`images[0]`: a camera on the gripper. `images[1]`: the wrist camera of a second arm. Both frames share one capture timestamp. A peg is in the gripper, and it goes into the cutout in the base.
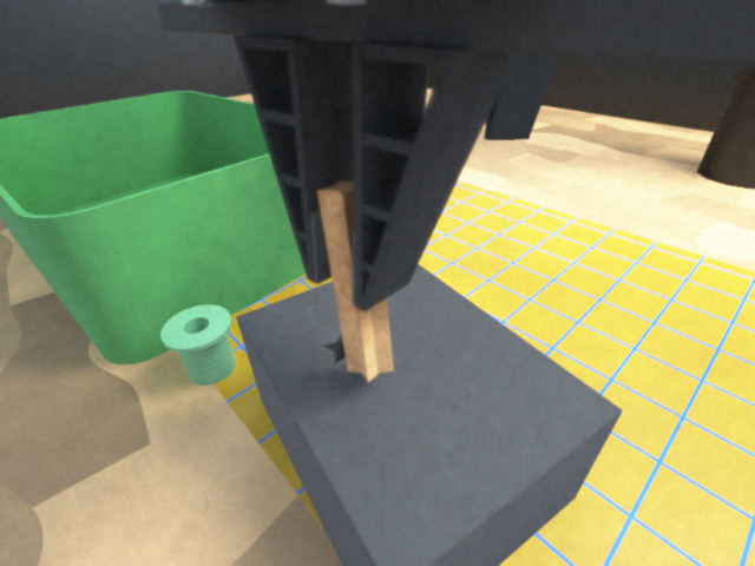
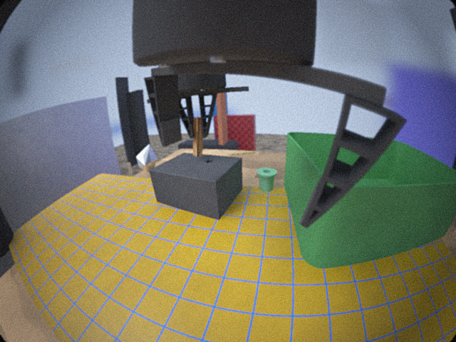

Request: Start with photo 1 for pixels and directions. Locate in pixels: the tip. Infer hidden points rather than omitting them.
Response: [371, 366]
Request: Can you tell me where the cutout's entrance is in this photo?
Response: [346, 345]
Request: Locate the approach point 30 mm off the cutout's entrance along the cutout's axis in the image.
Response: [338, 266]
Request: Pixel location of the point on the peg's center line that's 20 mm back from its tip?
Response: [363, 304]
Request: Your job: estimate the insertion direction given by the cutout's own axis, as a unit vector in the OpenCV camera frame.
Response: [0.03, 0.81, 0.58]
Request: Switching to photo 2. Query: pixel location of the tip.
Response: [198, 155]
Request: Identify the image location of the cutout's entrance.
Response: [209, 161]
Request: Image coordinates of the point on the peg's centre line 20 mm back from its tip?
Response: [198, 140]
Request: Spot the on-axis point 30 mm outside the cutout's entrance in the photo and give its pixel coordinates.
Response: [207, 138]
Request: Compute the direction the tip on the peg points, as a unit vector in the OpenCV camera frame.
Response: [-0.09, 0.89, 0.46]
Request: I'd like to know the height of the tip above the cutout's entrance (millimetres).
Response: 6
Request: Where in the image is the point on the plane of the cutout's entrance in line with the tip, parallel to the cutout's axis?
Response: [198, 159]
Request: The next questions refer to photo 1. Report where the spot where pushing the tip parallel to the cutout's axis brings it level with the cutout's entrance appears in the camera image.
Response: [372, 381]
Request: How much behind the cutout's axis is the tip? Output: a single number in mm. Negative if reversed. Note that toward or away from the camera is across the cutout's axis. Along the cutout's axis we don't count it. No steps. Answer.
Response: -15
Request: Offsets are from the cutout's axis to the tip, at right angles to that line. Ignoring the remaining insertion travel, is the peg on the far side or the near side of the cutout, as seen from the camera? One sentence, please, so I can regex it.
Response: It is on the near side.
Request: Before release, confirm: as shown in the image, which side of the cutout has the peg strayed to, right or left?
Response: Right
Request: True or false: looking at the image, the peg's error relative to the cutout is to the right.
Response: True
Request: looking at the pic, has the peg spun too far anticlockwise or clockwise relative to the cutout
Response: anticlockwise
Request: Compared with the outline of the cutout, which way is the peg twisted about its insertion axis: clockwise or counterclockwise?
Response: It's twisted counterclockwise.
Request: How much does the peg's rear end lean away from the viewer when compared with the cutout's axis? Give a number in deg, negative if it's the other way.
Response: 8
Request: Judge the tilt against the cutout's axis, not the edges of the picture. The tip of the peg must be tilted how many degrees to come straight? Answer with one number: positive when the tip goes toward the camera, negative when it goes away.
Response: -8°
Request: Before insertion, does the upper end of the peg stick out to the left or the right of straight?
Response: left
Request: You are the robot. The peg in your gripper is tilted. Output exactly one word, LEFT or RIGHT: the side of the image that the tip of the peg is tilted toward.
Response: RIGHT
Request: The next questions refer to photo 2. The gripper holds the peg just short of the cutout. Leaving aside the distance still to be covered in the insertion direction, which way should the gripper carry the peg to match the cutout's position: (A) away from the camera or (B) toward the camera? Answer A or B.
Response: B
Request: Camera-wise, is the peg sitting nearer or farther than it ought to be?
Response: farther
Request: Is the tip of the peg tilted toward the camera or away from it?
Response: away
